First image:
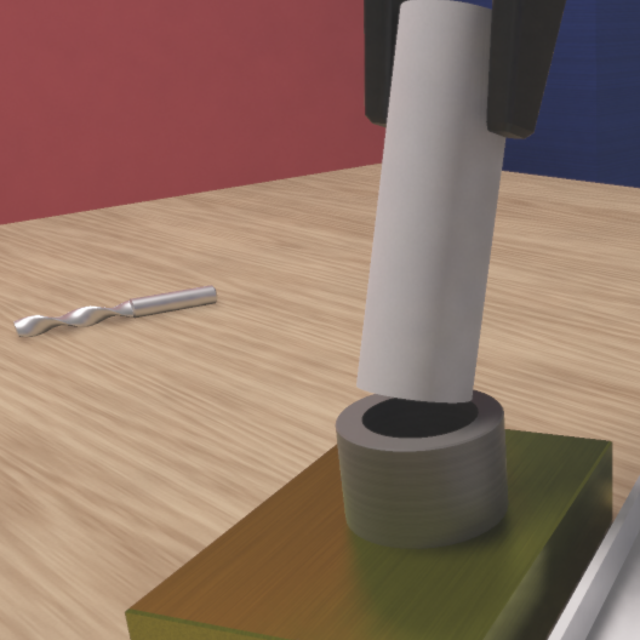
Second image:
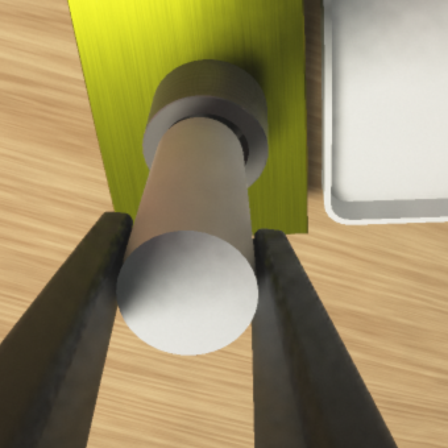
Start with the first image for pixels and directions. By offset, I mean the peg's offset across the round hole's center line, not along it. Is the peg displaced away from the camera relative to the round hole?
Yes

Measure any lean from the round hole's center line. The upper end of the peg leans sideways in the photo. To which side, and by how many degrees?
Right, 11°

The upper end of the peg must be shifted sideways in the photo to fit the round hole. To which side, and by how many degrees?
Left, 11°

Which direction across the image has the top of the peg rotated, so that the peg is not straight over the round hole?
Right

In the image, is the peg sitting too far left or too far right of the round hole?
Left

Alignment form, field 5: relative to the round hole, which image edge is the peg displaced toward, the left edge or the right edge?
Left edge

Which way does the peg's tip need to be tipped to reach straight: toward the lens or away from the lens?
Away from the lens, by 14°.
